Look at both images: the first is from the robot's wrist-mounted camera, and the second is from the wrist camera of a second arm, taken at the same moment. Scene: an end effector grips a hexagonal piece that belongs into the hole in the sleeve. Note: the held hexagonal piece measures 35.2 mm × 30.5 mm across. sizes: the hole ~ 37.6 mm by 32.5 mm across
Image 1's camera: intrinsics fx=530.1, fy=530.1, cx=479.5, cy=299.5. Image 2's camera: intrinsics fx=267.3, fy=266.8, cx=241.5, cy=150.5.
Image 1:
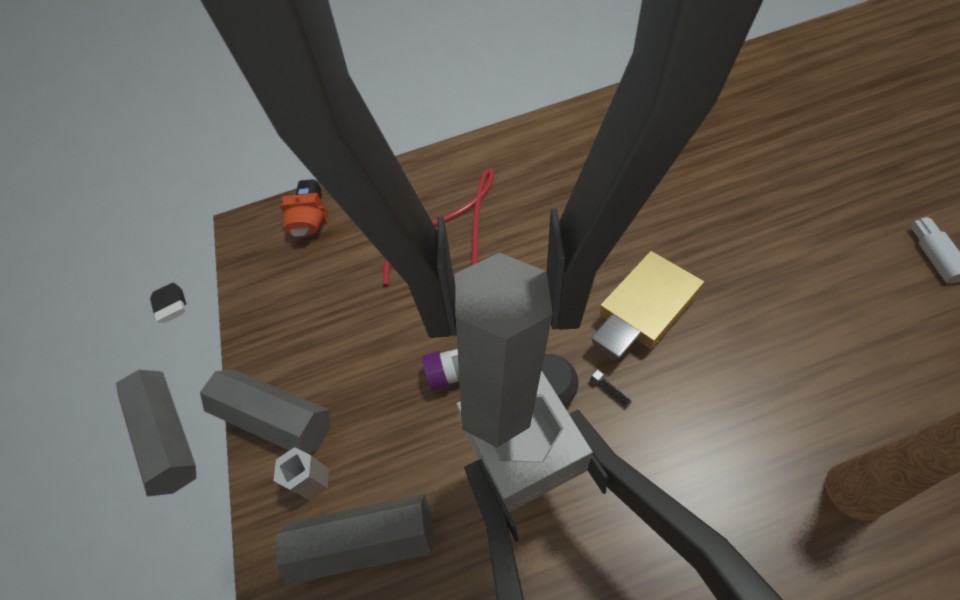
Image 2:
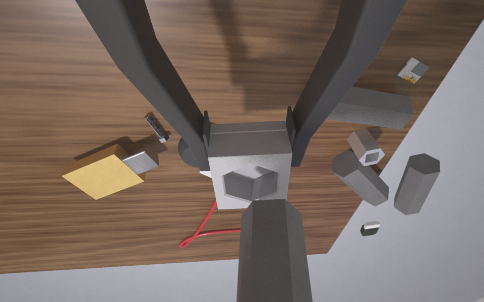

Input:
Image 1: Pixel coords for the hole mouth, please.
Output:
(522, 426)

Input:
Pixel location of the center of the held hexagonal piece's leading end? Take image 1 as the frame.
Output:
(495, 410)

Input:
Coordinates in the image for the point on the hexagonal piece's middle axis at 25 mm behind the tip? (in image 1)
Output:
(496, 384)

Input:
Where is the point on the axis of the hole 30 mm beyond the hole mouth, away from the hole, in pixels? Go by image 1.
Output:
(522, 400)

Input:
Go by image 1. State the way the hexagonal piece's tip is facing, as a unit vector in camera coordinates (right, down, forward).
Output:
[0.00, 0.60, 0.80]

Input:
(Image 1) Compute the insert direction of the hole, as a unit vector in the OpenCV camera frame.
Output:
[0.06, 0.57, 0.82]

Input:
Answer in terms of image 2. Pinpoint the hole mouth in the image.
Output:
(251, 184)

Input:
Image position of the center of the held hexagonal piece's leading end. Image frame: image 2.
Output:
(270, 214)

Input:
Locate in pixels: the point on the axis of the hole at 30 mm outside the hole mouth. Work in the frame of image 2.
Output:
(253, 229)

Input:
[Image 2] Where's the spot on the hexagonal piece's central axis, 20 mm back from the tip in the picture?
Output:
(271, 247)

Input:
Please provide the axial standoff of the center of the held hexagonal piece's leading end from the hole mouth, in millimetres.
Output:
17.6

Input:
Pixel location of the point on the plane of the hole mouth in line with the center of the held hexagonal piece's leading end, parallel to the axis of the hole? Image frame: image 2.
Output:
(267, 190)

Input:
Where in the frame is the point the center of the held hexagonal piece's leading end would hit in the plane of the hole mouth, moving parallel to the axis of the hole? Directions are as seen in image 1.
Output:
(496, 424)

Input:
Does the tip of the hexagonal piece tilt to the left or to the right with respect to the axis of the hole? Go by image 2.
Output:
right

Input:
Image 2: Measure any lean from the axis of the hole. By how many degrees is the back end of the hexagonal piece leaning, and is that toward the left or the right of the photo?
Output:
4°, toward the left.

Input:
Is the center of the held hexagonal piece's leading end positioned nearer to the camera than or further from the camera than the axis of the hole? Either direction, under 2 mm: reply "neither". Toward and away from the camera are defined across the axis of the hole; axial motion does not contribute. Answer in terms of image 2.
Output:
further

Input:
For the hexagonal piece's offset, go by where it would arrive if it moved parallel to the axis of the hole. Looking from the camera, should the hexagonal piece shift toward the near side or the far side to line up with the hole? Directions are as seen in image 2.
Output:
Near side

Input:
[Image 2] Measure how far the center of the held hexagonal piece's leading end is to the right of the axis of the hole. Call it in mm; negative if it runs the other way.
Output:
10.2

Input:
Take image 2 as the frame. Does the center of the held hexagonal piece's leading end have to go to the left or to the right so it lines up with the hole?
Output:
left

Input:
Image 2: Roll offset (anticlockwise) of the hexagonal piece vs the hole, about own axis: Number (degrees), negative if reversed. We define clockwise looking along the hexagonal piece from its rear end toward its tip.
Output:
-24

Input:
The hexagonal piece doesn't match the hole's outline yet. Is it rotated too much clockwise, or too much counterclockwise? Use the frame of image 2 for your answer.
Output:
It's rotated too much clockwise.

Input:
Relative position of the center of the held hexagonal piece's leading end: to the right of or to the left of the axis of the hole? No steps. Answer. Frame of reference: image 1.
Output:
left

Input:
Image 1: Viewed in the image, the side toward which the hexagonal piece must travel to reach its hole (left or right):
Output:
Right
